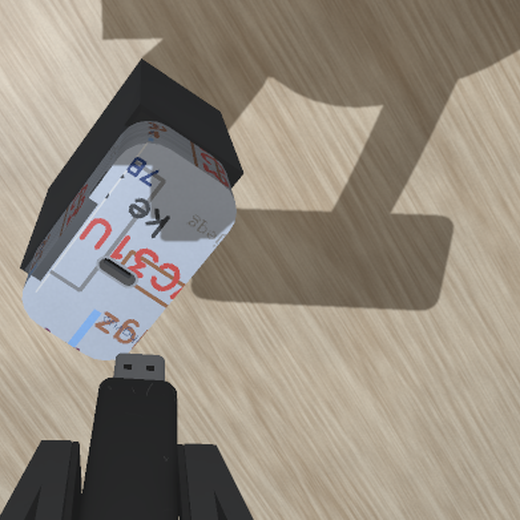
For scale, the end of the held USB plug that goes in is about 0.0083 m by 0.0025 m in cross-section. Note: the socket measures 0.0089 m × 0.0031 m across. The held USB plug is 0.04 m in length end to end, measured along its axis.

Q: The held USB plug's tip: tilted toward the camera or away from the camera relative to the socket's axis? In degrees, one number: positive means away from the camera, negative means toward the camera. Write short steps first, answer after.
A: Tip at (140, 359)
20 mm back along its center line: (132, 469)
If it were straight, that would be at (138, 473)
The difference has a component of 3.5 px toward the camera
At about 6.17 px/mm, that's 3.5 / 6.17 = 0.6 mm
Its tail end leans asin(0.6 / 20) = 2° that way, so its tip points away from the camera
Final answer: 2

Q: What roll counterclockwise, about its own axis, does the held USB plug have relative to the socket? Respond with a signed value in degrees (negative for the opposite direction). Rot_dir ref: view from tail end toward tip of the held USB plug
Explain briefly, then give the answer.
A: Across its tip, its midline runs from (116, 358) to (164, 360)
Matched to the socket, that would run from (120, 345) to (160, 373)
So it's rolled about 36° counterclockwise
Final answer: 36

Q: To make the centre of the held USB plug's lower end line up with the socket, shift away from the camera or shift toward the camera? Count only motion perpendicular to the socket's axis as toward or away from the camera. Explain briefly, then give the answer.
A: Tip at (140, 359), socket at (117, 271)
Gap along the axis ≈ 27.1 mm
Pushed straight in, it lands at (141, 263)
Its miss has a component of 10.4 px toward the camera
Scale that way ≈ 4.16 px/mm
Offset = 10.4 / 4.16 = 2.5 mm
Final answer: Away
